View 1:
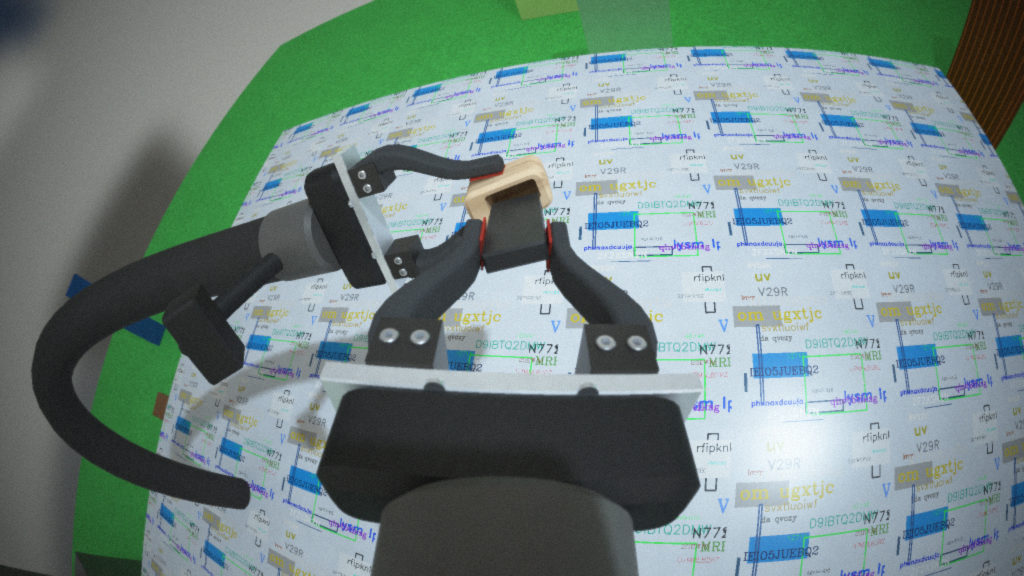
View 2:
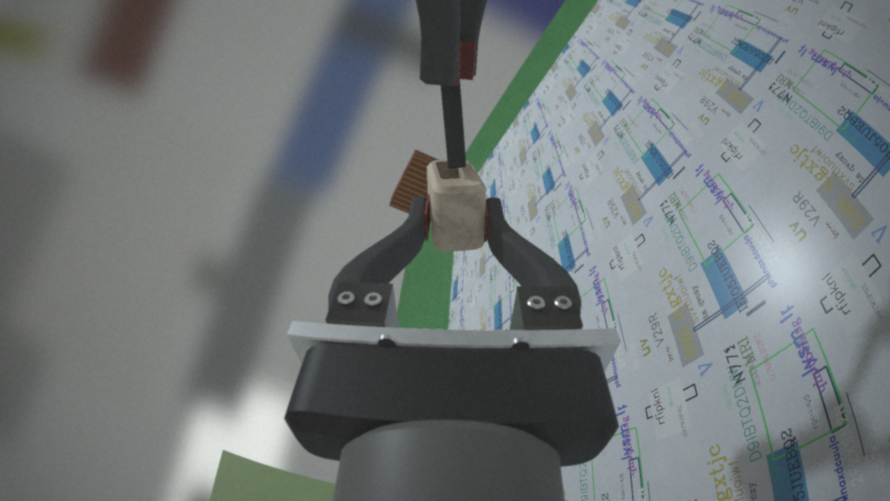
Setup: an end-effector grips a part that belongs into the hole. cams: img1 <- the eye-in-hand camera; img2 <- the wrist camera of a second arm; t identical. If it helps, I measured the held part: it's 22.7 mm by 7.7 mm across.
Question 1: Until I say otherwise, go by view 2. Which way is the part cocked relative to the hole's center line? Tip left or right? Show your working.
Tip at (456, 160)
30 mm back along its center line: (451, 93)
If it were straight, that would be at (456, 93)
The difference has a component of 5.2 px left
At about 2.42 px/mm, that's 5.2 / 2.42 = 2.1 mm
Its rear end leans asin(2.1 / 30) = 4° that way, so its tip points right
Answer: right
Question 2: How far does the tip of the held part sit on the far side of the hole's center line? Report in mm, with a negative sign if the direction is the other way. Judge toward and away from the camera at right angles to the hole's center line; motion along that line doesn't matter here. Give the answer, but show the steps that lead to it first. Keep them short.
View 2: tip at (456, 160), hole at (449, 169)
View 1: tip at (516, 204), hole at (512, 197)
Let g be the gap along the axis, d the offset away from view 2's camera, and s the offset to the right in view 2
s ≈ 3.0 mm
In view 2 it looks 3.7 mm out along the axis: 0.95 g + 0.3 d = 3.7
In view 1 it looks 1.9 mm across the axis (right is positive): 0.97 d + 0.24 s = 1.9
Solving: g = 3.5 mm, d = 1.2 mm
Answer: 1.2
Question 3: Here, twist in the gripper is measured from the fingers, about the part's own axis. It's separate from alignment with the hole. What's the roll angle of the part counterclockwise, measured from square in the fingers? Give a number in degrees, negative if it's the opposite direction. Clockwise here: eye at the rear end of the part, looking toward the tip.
17
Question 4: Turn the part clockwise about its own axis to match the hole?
no
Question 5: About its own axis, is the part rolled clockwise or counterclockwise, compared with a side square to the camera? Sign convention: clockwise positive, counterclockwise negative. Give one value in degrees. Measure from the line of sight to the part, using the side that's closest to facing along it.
0
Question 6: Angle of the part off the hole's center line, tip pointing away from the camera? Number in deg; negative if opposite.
0
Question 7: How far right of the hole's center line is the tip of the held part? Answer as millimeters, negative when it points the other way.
3.0
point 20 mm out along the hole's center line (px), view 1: (513, 213)
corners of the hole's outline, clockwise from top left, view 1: (483, 197), (533, 177), (542, 197), (492, 216)
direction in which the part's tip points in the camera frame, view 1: [0.02, -0.49, 0.87]
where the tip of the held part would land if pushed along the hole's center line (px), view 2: (456, 168)
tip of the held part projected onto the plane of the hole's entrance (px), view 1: (516, 202)
